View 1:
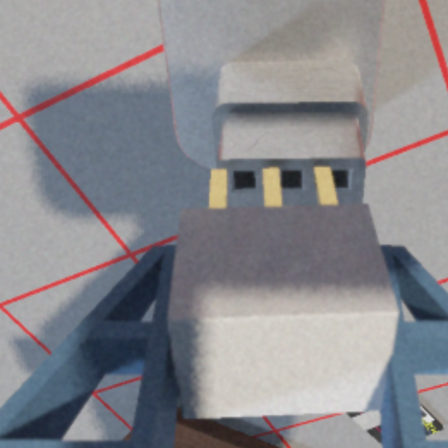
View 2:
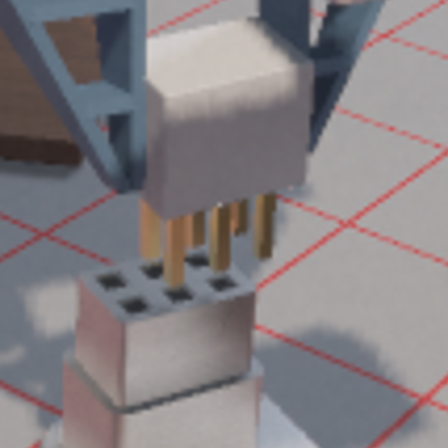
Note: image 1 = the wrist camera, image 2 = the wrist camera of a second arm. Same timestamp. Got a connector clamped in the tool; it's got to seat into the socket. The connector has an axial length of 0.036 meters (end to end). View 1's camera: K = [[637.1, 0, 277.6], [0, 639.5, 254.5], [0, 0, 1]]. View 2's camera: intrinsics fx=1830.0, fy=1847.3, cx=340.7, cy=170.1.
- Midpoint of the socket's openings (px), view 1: [291, 200]
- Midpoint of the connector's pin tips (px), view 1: [270, 196]
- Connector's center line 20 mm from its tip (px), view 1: [276, 278]
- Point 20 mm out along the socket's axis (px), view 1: [293, 278]
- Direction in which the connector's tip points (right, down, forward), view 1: [-0.05, -0.62, 0.78]
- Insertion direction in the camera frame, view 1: [0.00, -0.65, 0.76]
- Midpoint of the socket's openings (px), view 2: [167, 281]
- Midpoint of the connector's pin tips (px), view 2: [206, 255]
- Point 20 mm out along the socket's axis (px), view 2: [173, 173]
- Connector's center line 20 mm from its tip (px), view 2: [210, 147]
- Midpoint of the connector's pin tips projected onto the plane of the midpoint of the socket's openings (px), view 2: [204, 295]
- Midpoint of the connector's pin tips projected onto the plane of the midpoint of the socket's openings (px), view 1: [271, 170]
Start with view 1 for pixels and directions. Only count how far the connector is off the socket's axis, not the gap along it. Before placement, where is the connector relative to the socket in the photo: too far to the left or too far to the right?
It's too far to the left.
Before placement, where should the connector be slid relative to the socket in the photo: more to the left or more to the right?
It should be slid more to the right.
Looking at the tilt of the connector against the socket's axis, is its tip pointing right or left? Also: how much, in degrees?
3° left
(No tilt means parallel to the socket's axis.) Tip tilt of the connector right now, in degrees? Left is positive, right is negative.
+3°
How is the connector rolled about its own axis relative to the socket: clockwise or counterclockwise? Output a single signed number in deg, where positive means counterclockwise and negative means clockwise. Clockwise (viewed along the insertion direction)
-1
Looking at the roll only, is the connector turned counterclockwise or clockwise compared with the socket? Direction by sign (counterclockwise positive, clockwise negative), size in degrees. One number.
-1
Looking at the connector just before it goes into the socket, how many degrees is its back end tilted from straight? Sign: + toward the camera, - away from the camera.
+2°
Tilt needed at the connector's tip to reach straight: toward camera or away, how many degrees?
Toward, 2°
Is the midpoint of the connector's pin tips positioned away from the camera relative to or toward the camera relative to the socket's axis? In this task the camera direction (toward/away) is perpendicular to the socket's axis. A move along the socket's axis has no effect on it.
Toward
